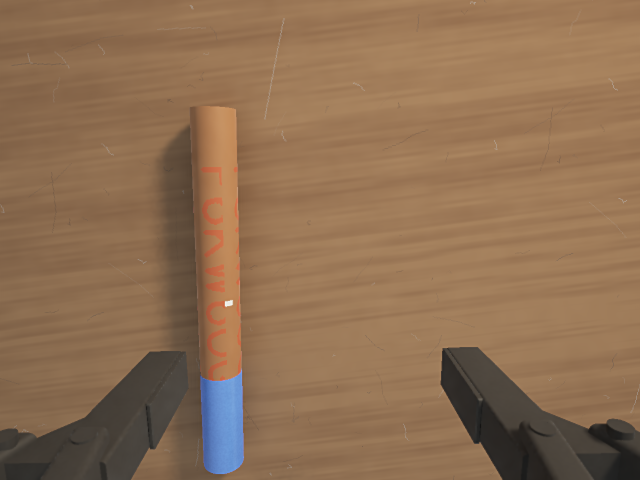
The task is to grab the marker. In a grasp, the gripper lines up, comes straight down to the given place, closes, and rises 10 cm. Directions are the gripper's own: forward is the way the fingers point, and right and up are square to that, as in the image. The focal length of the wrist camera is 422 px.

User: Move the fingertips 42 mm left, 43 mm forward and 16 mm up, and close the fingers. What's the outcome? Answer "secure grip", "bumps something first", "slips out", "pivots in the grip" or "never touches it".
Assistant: secure grip
